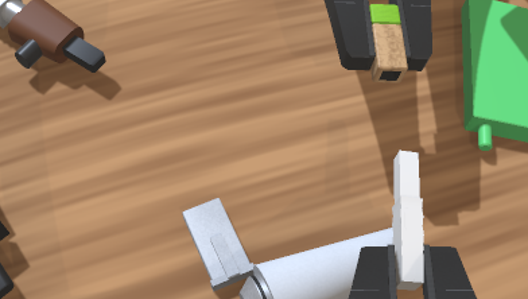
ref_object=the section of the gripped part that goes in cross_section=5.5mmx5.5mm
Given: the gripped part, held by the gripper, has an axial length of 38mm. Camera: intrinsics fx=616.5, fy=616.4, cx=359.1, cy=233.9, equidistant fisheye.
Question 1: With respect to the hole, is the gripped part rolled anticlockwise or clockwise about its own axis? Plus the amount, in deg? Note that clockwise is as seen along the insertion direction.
Hard to tell from this view: somewhere between 31 degrees clockwise and 1 degree anticlockwise. A closer look or another angle would help.

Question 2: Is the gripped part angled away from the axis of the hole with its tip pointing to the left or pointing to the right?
right

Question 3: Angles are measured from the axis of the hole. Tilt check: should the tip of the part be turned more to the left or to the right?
left

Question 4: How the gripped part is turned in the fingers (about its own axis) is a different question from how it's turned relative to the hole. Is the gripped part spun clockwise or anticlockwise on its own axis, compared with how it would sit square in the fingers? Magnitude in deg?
Hard to tell from this view: probably between 37 degrees clockwise and 5 degrees clockwise. I'd look again from closer, or from another side.

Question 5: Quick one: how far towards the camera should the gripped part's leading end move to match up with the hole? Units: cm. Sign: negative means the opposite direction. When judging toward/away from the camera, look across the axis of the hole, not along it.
0.0

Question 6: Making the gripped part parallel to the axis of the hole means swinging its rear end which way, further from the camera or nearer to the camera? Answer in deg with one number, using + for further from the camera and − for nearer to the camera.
7

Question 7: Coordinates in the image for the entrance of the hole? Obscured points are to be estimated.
(389, 75)

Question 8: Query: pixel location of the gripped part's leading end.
(405, 155)

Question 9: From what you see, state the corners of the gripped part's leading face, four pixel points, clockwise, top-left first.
(399, 149), (418, 152), (412, 161), (393, 159)

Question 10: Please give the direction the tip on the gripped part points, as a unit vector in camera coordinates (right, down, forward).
[0.01, -0.93, 0.36]

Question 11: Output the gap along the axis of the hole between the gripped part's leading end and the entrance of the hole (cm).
2.6 cm

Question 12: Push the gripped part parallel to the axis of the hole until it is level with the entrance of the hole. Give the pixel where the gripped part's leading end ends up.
(394, 75)

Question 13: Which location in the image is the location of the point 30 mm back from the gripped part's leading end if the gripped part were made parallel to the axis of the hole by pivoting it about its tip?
(419, 259)
